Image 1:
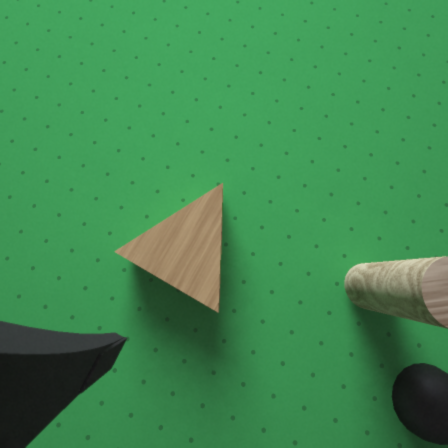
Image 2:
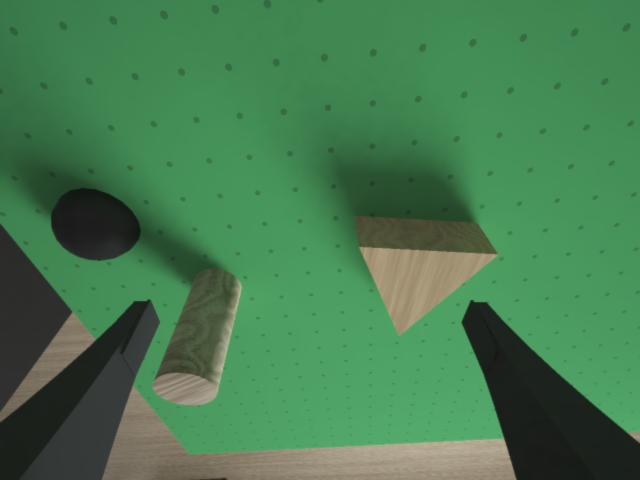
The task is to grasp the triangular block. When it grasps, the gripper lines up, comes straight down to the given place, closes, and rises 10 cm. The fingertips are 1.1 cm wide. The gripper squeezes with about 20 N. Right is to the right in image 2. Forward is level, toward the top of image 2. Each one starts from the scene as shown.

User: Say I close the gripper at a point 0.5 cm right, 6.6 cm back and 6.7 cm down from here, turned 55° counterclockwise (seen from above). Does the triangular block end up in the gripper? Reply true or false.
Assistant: false

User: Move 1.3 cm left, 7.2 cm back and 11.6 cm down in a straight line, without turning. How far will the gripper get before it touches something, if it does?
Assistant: About 6.7 cm

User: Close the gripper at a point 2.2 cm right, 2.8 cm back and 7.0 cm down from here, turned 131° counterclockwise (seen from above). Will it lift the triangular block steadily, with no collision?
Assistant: No
